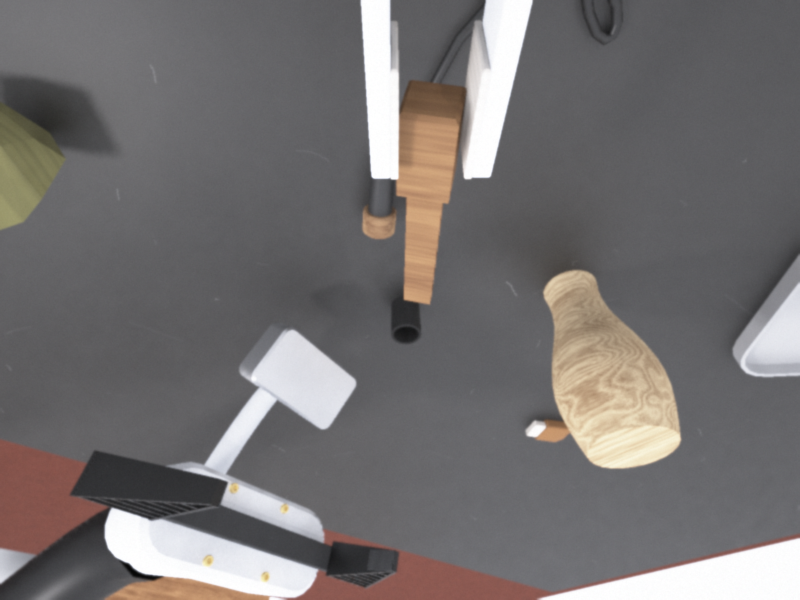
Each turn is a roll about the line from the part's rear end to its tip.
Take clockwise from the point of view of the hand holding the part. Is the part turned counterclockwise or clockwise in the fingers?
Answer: clockwise
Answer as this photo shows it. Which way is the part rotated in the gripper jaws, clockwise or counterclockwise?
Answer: clockwise
